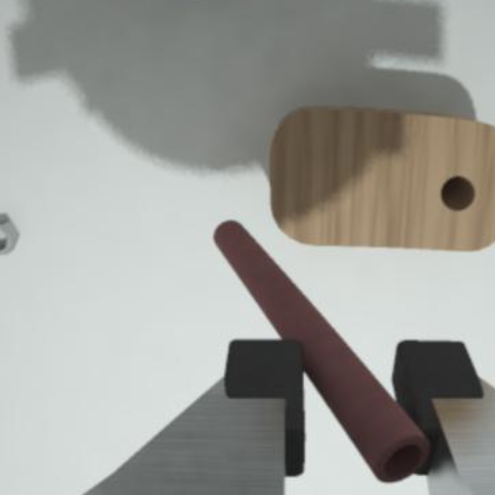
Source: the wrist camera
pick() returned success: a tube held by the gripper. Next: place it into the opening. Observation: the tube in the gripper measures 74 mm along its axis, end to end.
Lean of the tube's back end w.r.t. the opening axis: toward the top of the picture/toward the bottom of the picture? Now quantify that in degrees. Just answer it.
5 degrees down
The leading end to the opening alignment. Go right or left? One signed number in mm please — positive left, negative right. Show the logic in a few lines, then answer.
Leading end at [229, 235], opening at [457, 193]
Gap along the axis ≈ 6.4 mm
Pushed straight in, it lands at [232, 228]
Its miss has a component of 227.7 px left
Scale that way ≈ 4.32 px/mm
Offset = 227.7 / 4.32 = 52.7 mm
Answer: -52.7
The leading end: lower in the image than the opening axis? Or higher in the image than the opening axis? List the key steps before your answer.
Leading end at [229, 235], opening at [457, 193]
Gap along the axis ≈ 6.4 mm
Pushed straight in, it lands at [232, 228]
Its miss has a component of 40.6 px toward the bottom of the picture
Scale that way ≈ 4.15 px/mm
Offset = 40.6 / 4.15 = 9.8 mm
Answer: Lower
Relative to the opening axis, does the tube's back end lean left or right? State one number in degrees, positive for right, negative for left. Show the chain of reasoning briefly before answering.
Leading end at [229, 235]
50 mm back along its center line: [319, 350]
If it were straight, that would be at [193, 336]
The difference has a component of 124.6 px right
At about 7.06 px/mm, that's 124.6 / 7.06 = 17.6 mm
Its back end leans asin(17.6 / 50) = 21° that way, so its leading end points left
Answer: 21
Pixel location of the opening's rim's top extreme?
[459, 176]
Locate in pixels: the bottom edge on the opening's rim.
[456, 210]
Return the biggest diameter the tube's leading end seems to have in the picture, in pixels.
33
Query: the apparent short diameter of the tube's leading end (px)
29
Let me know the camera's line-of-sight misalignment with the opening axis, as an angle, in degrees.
21
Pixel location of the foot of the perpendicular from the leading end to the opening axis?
[466, 199]
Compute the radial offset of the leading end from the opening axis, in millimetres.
53.6
